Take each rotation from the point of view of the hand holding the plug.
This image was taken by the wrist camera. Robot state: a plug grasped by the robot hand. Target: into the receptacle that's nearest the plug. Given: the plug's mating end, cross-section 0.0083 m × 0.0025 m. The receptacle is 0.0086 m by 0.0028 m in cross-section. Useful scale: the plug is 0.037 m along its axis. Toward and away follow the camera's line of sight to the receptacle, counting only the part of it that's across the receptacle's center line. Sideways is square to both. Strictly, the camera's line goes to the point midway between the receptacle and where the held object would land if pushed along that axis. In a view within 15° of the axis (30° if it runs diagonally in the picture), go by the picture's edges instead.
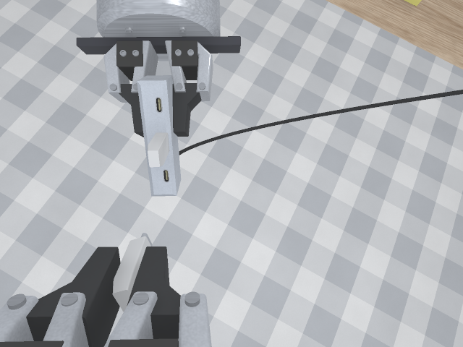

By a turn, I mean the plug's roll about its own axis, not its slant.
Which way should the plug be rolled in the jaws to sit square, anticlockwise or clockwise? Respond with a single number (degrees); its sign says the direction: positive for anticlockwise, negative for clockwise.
-19
